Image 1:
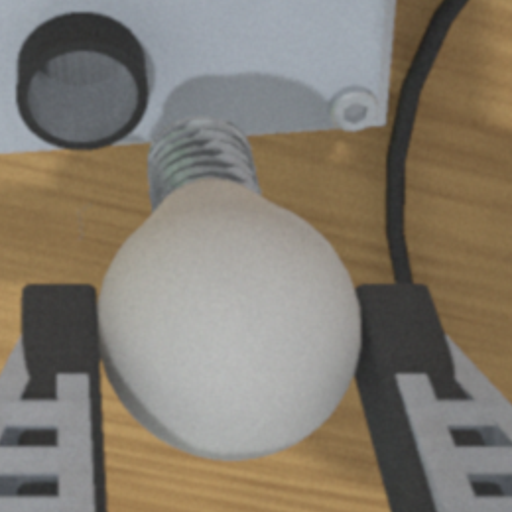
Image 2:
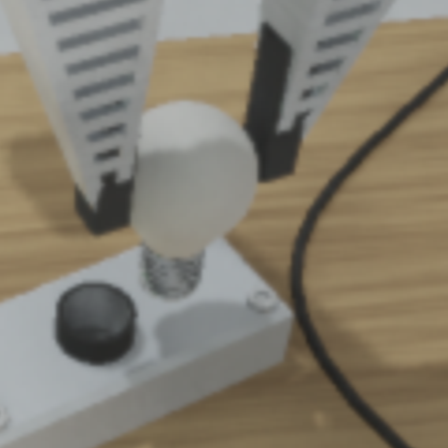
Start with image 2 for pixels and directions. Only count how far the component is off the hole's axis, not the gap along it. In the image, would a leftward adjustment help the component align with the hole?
Yes
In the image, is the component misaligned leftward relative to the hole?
No
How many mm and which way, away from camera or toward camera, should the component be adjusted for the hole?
5 mm toward the camera.
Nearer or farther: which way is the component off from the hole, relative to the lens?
Farther
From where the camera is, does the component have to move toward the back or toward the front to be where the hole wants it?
front
